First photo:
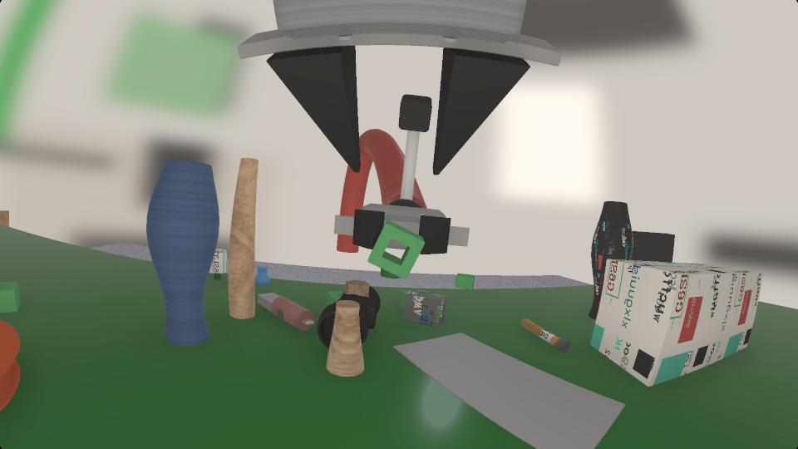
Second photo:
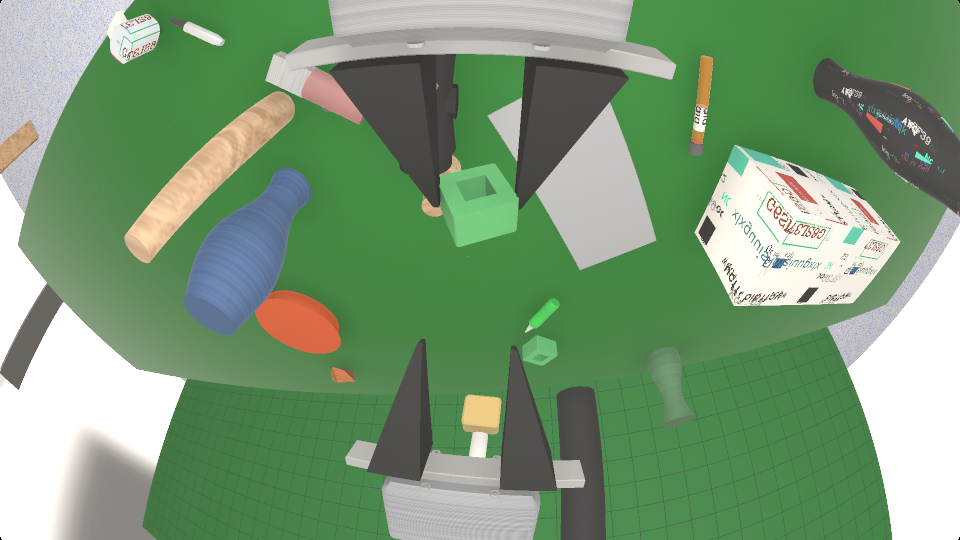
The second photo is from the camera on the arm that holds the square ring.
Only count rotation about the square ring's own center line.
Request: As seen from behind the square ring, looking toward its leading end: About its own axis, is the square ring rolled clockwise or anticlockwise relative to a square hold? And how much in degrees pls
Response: anticlockwise, 21°
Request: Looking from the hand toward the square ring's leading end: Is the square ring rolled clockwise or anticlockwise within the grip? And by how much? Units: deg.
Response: anticlockwise, 21°
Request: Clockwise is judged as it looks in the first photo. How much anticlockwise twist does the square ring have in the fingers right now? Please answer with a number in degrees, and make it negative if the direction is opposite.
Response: -21
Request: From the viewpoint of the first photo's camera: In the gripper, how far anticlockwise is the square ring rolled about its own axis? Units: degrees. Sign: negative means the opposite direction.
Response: -21
